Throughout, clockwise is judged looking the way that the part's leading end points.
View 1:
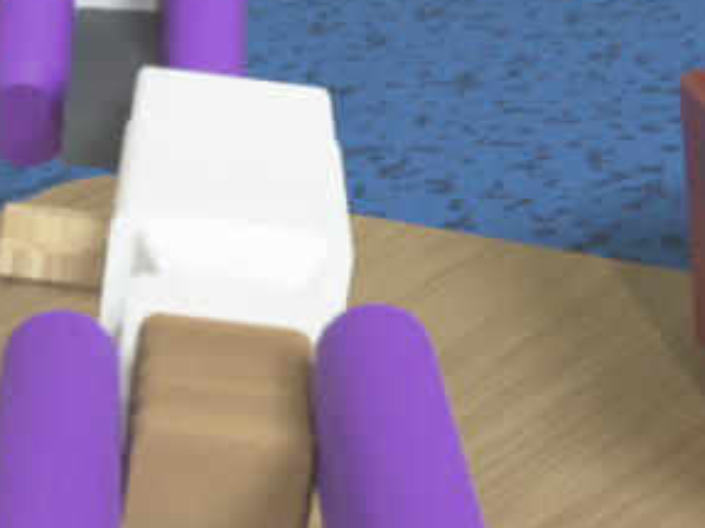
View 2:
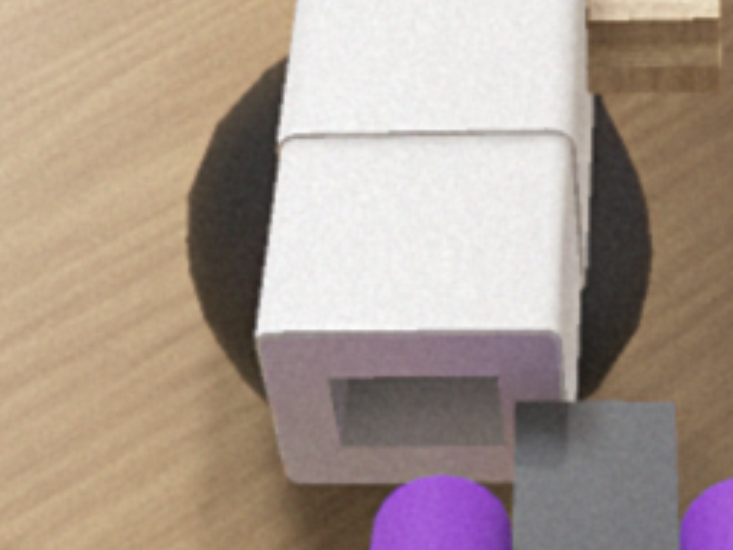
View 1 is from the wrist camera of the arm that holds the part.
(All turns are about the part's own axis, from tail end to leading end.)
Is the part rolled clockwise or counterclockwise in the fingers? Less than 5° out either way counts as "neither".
Clockwise
